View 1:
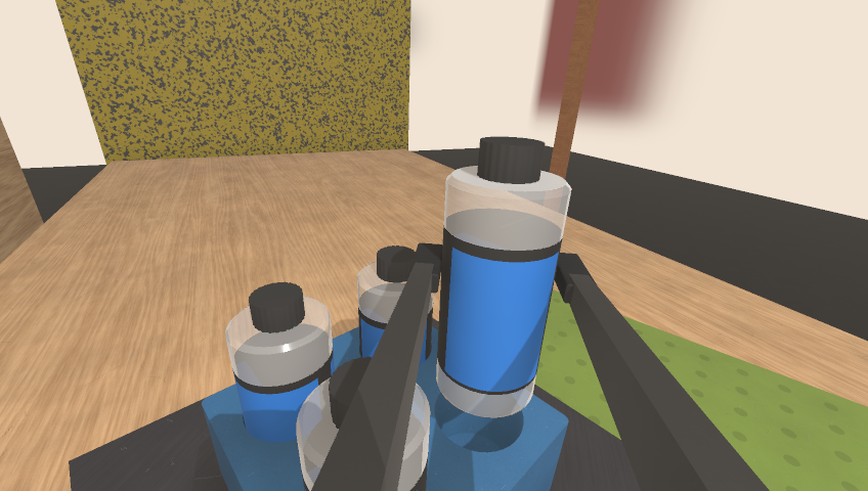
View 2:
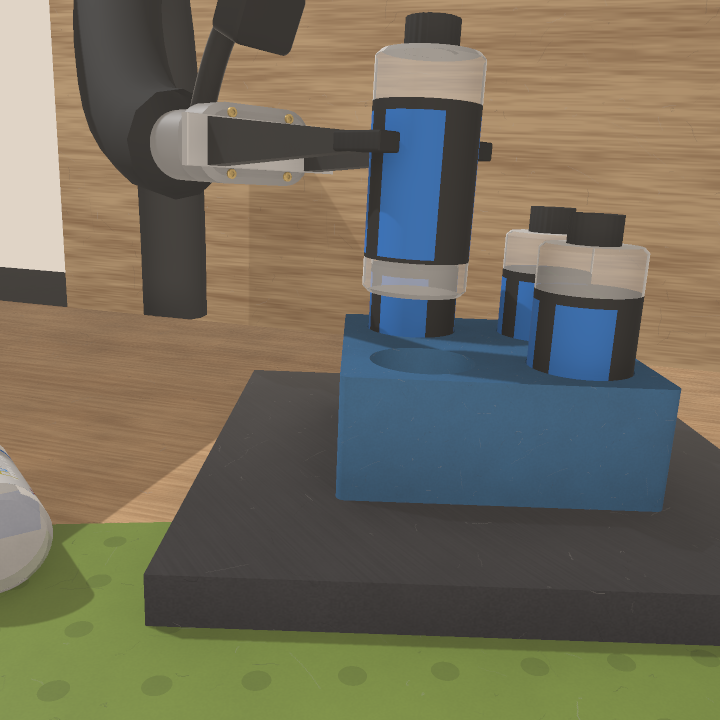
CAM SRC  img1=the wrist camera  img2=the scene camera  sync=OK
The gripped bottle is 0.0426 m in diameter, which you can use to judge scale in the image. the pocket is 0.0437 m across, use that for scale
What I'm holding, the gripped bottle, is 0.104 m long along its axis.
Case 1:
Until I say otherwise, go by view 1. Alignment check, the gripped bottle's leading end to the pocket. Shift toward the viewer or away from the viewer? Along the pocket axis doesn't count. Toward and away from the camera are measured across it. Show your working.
View 1: lower end at [483, 381], pocket at [478, 411]
View 2: lower end at [413, 292], pocket at [422, 360]
Let g be the gap along the axis, d the offset away from view 1's camera, and s the offset to the right in view 1
s ≈ 0.5 mm
In view 1 it looks 12.6 mm out along the axis: 0.68 g + 0.74 d = 12.6
In view 2 it looks 27.8 mm out along the axis: 0.97 g - 0.19 d - 0.15 s = 27.8
Solving: g = 27.2 mm, d = -7.9 mm
Answer: away

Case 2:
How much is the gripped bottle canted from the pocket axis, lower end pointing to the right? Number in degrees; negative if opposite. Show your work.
Lower end at [483, 381]
50 mm back along its center line: [495, 282]
If it were straight, that would be at [497, 283]
The difference has a component of 1.7 px to the left
At about 2.61 px/mm, that's 1.7 / 2.61 = 0.7 mm
Its rear end leans asin(0.7 / 50) = 1° that way, so its lower end points to the right
Answer: +1

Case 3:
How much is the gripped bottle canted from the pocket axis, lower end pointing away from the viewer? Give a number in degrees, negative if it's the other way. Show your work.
If it were straight, the gripped bottle would be seen about 47° from end-on
It's seen about 47° from end-on
Its rear end leans 47 - 47 = 0°
Answer: 0
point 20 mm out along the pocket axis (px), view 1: [482, 380]
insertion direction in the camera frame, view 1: [-0.05, 0.91, 0.41]
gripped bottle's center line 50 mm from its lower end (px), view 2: [422, 166]
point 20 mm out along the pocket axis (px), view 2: [425, 312]
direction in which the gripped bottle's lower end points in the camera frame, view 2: [-0.06, 0.97, 0.24]
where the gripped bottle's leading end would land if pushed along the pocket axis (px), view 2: [409, 356]
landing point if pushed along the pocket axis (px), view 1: [477, 425]

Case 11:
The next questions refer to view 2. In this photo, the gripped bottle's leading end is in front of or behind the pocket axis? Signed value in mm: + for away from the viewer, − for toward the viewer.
+5.8
